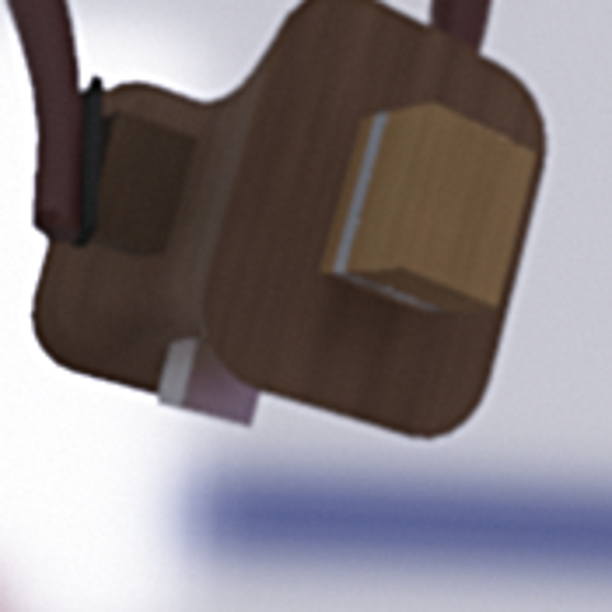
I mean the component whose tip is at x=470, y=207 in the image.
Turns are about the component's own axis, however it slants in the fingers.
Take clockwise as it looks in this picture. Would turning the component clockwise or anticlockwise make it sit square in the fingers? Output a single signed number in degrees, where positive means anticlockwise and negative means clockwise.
+9

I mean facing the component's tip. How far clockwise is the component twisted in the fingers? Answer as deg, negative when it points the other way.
+9

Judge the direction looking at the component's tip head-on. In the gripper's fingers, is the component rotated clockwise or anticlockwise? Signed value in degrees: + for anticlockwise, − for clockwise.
-9

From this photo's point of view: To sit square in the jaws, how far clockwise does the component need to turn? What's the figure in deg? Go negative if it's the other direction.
-9
